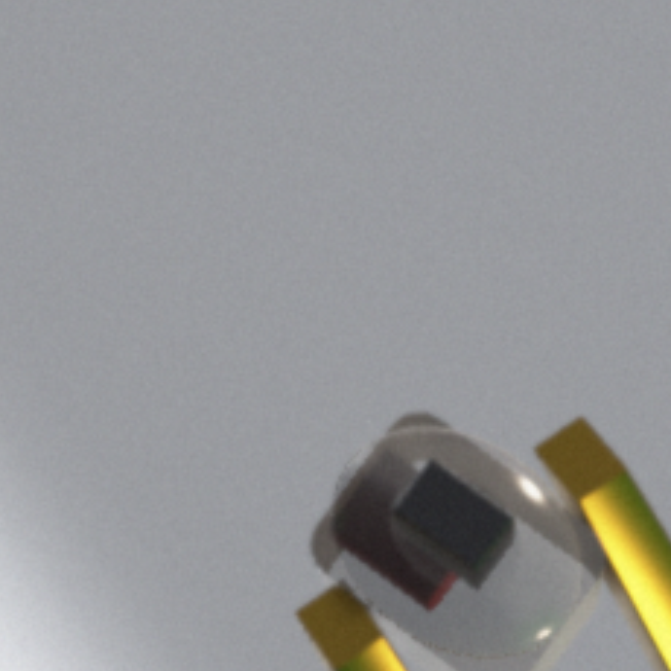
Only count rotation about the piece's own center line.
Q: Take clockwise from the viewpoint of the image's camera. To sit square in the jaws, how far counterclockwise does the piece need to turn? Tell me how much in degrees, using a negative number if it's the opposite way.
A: -18.9

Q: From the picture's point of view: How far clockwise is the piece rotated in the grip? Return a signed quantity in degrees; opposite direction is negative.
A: -18.9
